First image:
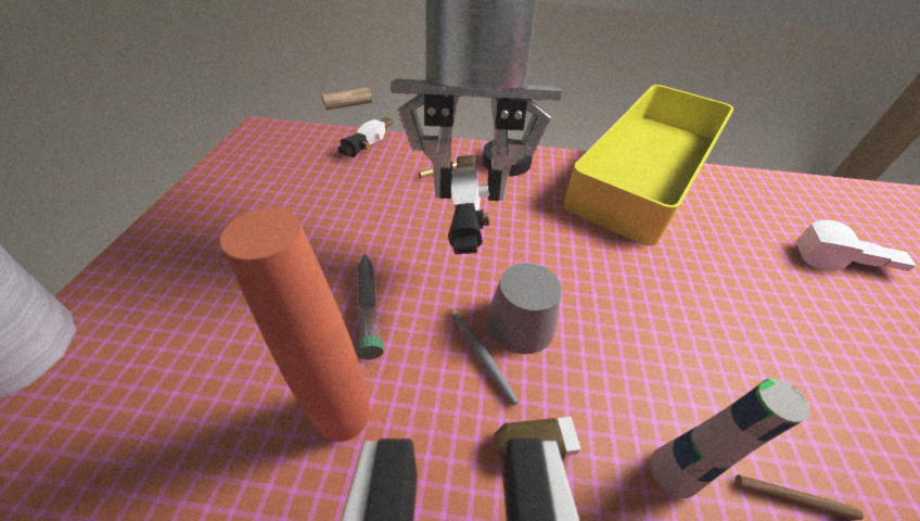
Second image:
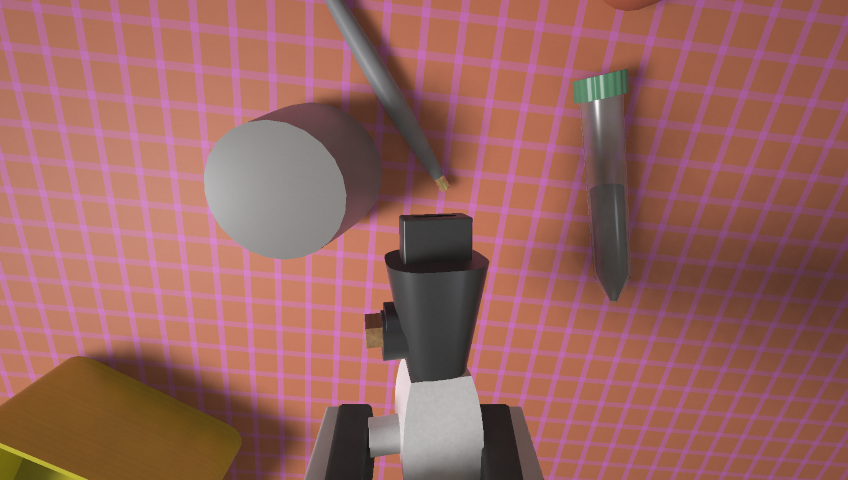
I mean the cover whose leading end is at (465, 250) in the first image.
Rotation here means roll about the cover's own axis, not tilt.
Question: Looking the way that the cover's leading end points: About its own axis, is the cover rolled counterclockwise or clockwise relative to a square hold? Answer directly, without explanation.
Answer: Clockwise

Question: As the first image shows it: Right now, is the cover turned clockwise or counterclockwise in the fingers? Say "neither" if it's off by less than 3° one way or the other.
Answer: Counterclockwise
